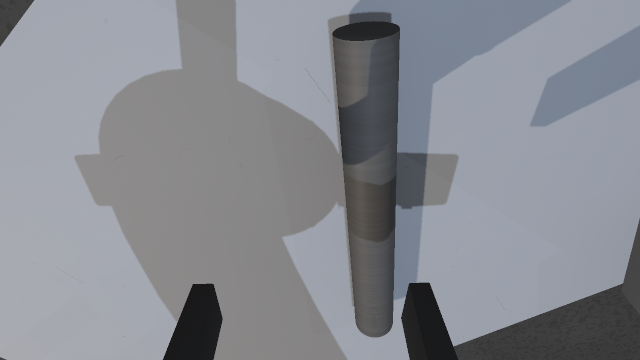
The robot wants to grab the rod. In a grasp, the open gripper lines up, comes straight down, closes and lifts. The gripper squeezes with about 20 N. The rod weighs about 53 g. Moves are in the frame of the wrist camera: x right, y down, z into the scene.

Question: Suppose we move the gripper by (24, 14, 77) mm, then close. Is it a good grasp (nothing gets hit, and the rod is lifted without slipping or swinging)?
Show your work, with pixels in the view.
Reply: Open fingertips: (302, 281) and (416, 280)
Their height above the table: 6 mm
Way in: clear.
The fingers overlap it by 15 mm from their tips.
Width at the pads: 22 mm
Once gripped, the pads press on it head-on.
Weight: about 53 g
Center of mass: (371, 216), 51 mm horizontally from the middle of where it's gripped
The pads can hold that.
Answer: Yes
